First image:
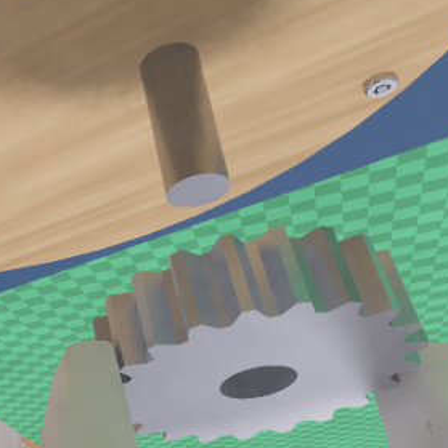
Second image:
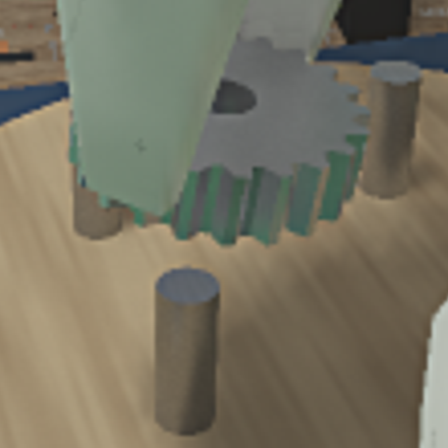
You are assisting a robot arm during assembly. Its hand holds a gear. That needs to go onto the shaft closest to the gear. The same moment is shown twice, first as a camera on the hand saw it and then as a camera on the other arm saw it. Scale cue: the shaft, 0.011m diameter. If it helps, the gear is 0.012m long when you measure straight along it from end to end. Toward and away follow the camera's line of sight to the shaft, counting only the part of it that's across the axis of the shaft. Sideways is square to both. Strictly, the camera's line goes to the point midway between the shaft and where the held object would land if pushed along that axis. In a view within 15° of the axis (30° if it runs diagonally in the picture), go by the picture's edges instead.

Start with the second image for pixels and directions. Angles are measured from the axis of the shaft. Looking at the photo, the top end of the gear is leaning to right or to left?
right
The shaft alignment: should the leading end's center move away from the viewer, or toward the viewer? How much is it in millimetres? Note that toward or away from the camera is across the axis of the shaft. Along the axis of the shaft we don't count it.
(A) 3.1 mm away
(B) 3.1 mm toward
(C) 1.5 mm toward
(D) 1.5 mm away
D
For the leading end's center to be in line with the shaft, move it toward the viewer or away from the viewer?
away
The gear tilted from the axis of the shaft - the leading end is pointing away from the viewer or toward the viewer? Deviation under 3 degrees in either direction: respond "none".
none
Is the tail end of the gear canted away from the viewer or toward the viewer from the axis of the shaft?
toward
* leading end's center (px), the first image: [237, 313]
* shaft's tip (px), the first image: [198, 191]
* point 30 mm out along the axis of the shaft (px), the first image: [233, 347]
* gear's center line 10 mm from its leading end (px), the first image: [253, 368]
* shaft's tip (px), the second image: [187, 285]
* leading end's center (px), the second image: [209, 162]
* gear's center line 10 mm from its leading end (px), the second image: [218, 109]
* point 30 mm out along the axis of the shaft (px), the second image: [191, 132]
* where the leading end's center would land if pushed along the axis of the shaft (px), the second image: [205, 290]
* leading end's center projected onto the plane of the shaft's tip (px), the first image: [206, 180]
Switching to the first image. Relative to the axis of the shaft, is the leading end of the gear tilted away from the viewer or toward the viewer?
away
